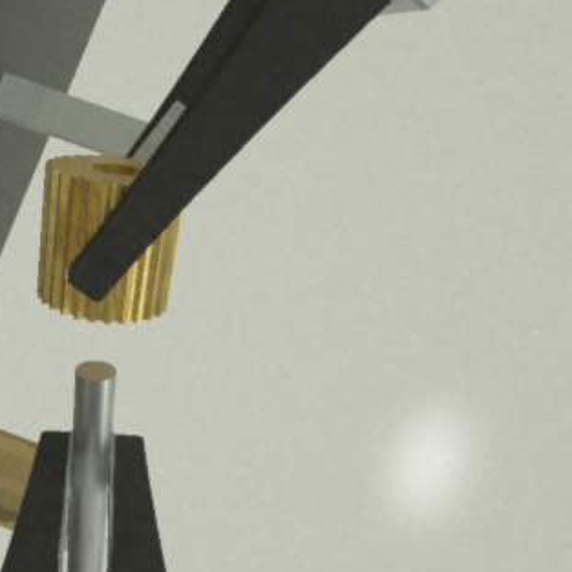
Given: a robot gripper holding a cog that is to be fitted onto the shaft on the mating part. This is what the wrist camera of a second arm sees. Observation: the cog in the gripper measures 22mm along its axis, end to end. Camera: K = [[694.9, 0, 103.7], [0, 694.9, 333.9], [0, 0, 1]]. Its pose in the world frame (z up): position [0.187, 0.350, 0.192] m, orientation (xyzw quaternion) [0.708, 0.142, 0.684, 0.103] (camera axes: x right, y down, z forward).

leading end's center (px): [102, 297]
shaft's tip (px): [96, 370]
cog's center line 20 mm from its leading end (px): [115, 181]
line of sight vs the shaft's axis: 61 deg
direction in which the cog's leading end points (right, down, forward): [-0.10, 0.90, 0.42]
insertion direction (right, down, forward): [-0.06, 0.90, 0.43]
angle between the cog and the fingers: 32 deg
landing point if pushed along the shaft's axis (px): [99, 346]
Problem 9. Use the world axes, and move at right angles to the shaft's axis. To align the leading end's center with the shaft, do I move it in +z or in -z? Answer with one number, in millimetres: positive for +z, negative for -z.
1
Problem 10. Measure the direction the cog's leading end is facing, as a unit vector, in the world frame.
[0.47, -0.86, 0.19]
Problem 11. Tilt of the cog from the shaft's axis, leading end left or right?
left
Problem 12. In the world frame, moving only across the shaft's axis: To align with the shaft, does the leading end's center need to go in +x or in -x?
-x
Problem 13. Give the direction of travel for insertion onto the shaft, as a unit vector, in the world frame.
[0.49, -0.84, 0.24]
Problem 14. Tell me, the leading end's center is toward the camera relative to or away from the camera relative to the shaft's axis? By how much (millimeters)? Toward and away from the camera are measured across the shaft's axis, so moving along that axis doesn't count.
away, 9 mm
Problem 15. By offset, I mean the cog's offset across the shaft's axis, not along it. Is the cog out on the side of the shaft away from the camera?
Yes
